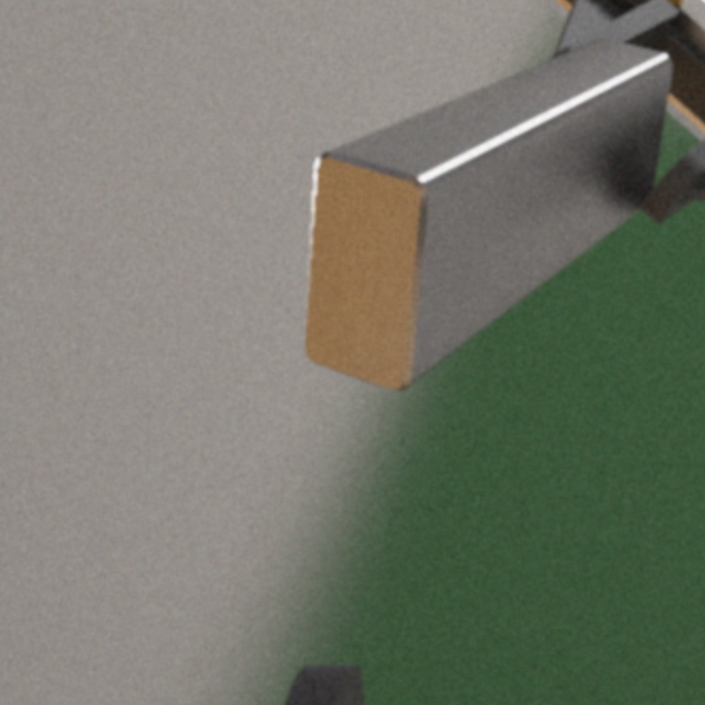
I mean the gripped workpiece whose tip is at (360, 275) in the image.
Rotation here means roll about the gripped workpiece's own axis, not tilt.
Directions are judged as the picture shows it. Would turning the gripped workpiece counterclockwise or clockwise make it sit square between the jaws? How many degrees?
Clockwise, 28.2°
